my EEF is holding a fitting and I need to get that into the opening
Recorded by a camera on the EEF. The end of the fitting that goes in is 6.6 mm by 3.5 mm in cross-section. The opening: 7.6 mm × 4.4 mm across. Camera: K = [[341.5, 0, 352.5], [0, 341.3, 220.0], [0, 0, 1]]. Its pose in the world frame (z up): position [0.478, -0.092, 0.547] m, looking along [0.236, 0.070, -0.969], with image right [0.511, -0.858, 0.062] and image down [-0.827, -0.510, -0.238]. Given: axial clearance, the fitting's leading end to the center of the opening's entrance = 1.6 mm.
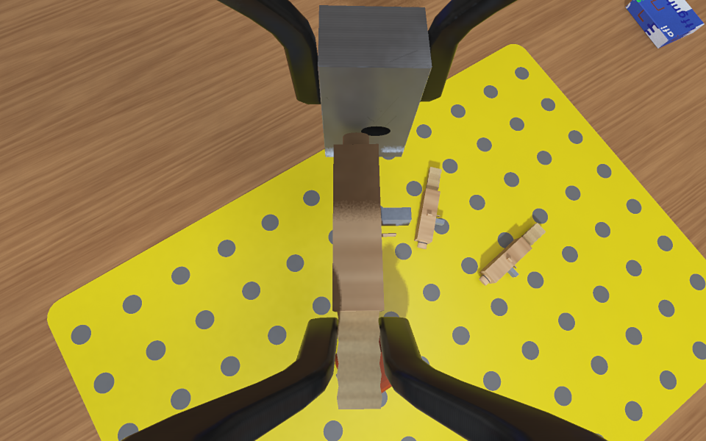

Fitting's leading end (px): (355, 135)
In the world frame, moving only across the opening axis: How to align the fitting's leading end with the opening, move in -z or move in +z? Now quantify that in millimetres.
0 mm
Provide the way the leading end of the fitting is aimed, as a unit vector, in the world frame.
[0.85, 0.52, -0.05]
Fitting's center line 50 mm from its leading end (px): (358, 345)
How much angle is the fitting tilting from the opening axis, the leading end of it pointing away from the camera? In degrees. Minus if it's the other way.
-2
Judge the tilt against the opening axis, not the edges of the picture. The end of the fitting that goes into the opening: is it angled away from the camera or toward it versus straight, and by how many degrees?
Toward the camera, 2°
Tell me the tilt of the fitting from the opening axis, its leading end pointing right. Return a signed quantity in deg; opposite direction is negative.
1
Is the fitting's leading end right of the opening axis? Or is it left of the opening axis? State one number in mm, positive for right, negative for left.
-5
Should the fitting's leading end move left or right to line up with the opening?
Right
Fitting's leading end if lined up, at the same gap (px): (376, 136)
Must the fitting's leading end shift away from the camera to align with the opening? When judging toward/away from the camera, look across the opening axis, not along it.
Yes
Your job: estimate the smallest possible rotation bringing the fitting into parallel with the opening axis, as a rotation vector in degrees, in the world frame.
[-1, 2, 0]
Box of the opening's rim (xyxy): [361, 126, 390, 135]
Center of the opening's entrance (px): (375, 131)
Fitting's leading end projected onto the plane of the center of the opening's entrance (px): (355, 130)
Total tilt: 2°
